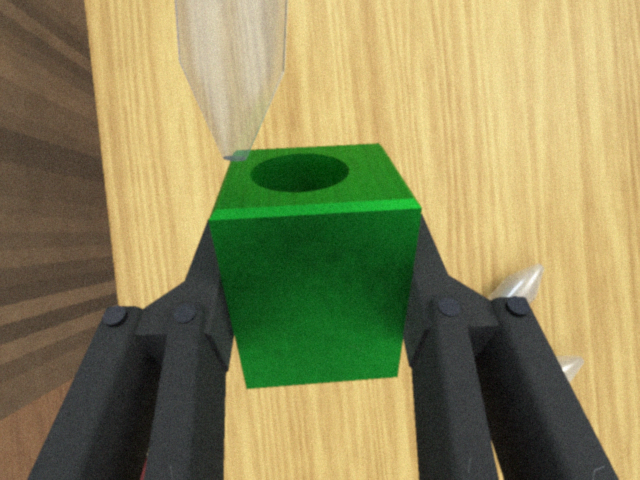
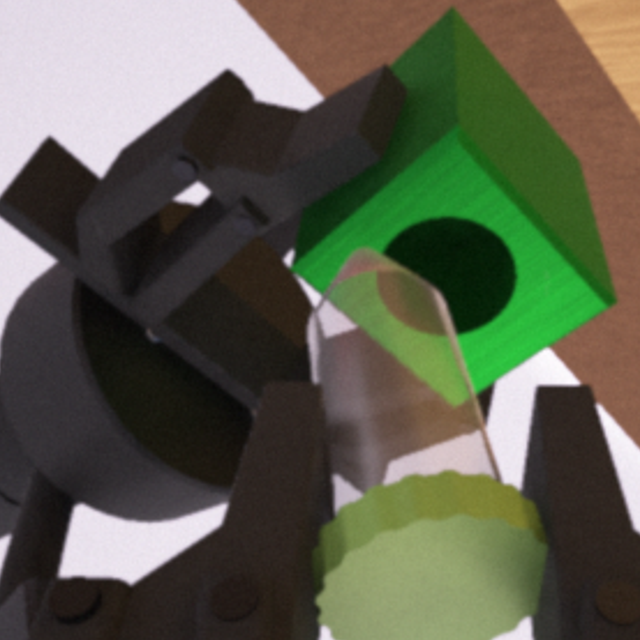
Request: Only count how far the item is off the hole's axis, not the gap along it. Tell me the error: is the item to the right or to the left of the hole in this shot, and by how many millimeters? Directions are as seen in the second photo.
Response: To the left, 14.3 millimeters
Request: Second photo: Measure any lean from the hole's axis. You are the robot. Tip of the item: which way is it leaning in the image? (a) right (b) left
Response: b
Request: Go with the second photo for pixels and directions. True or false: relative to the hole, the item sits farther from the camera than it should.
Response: False
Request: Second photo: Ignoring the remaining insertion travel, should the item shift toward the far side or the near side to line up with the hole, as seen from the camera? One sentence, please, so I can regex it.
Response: It should shift toward the far side.
